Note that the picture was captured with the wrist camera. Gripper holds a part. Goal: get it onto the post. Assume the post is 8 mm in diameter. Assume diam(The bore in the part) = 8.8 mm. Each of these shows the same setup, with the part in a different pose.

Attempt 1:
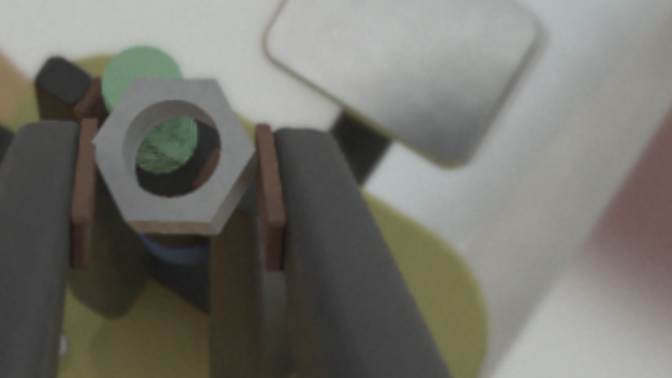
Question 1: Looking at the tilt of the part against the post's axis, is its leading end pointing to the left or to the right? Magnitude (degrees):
right, 4°
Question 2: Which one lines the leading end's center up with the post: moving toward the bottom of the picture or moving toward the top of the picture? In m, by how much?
up, 0.008 m
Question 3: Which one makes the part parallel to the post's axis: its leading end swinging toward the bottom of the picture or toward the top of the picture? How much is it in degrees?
down, 1°
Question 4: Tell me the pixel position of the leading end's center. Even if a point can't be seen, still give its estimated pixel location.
[181, 164]

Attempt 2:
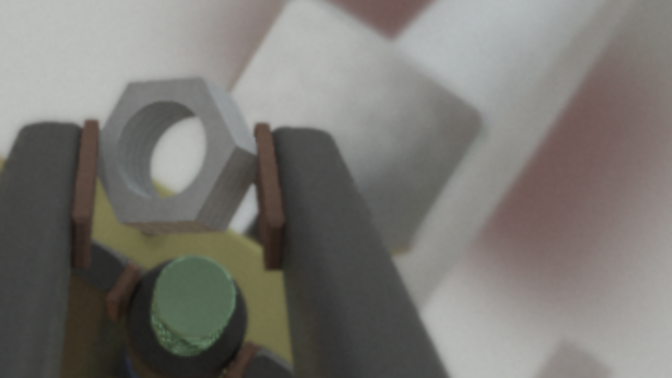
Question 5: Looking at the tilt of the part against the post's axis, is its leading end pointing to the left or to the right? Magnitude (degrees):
right, 28°
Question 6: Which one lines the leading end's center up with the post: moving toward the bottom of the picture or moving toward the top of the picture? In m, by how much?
down, 0.011 m
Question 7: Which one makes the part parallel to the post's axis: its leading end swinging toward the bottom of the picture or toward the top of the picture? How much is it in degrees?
up, 1°
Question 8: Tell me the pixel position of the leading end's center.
[193, 164]

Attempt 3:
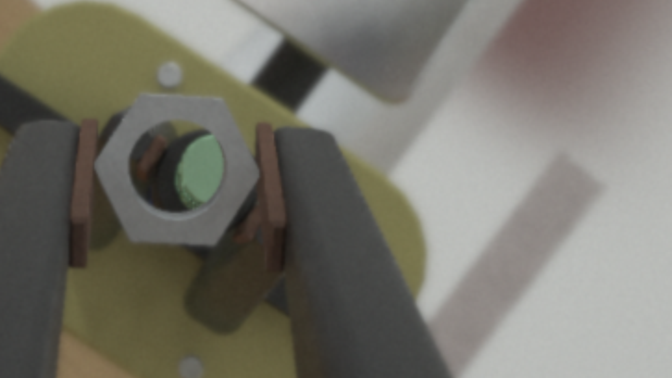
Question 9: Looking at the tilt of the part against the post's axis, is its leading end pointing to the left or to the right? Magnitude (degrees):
0°
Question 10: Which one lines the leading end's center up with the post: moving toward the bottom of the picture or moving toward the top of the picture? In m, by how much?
up, 0.001 m
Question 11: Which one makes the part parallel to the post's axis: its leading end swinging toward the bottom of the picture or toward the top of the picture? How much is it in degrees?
down, 7°
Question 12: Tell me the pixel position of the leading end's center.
[175, 165]

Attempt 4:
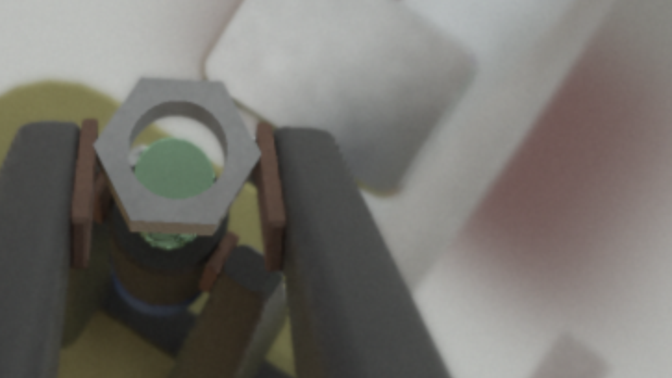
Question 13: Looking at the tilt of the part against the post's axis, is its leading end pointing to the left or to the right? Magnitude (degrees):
0°
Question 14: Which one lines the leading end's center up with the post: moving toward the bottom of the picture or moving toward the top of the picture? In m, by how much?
0.000 m
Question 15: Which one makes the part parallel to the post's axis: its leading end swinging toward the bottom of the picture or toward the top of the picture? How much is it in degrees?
0°
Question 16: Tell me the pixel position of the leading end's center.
[175, 164]

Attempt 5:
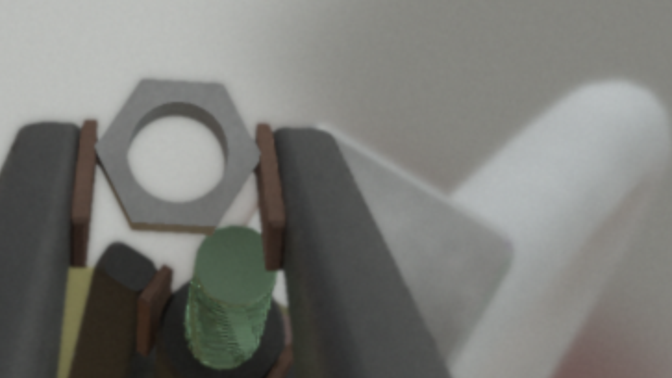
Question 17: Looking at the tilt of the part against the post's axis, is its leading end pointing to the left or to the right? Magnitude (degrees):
left, 2°
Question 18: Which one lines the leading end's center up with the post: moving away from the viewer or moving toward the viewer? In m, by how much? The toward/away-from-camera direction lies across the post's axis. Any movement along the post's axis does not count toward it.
toward, 0.008 m
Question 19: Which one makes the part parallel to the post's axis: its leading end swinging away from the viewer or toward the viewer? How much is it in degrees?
toward, 12°
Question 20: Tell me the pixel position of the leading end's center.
[175, 164]

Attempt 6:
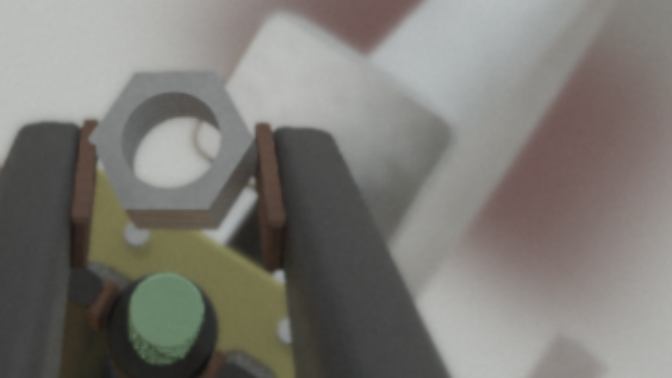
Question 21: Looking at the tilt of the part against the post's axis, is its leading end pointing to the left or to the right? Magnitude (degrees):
right, 11°
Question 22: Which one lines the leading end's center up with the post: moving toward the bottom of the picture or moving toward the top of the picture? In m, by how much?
down, 0.011 m
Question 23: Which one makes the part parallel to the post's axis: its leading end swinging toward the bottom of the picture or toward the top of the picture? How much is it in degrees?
up, 7°
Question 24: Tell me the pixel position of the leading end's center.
[182, 163]
